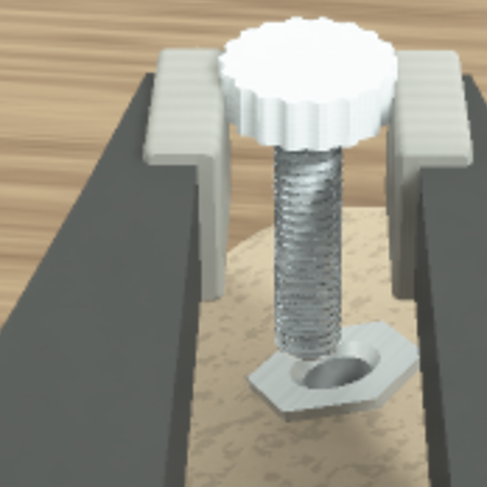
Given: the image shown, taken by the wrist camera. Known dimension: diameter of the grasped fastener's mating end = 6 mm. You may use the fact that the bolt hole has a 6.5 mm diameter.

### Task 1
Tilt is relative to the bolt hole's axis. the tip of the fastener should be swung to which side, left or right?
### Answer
right
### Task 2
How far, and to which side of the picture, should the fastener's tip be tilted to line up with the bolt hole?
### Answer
10.8° to the right
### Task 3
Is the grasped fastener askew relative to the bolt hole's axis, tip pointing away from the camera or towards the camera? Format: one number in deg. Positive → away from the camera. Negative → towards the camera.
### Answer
11.2
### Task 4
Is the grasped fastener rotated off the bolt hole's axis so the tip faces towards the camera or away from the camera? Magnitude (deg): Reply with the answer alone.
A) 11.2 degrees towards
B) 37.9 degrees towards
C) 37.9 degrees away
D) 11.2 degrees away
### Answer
D
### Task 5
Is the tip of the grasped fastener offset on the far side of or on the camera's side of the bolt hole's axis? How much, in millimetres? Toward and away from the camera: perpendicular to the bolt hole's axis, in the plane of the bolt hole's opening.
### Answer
Camera's side, 4.2 mm
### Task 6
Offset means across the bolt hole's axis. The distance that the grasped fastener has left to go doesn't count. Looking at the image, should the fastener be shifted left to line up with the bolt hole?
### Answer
No
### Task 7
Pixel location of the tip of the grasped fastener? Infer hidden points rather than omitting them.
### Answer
(307, 342)
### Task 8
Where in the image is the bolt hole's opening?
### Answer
(334, 364)
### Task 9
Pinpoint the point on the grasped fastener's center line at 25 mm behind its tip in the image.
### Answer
(308, 101)
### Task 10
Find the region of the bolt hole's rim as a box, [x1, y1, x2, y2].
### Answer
[301, 347, 368, 382]
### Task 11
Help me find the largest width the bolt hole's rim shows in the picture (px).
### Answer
69 px
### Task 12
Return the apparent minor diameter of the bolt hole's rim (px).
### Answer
33 px
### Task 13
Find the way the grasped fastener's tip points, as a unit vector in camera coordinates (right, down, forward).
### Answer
[-0.01, 0.84, 0.54]
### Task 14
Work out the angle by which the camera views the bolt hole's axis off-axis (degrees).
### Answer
61.7 degrees
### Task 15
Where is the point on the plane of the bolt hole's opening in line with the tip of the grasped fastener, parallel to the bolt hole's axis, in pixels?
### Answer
(319, 391)
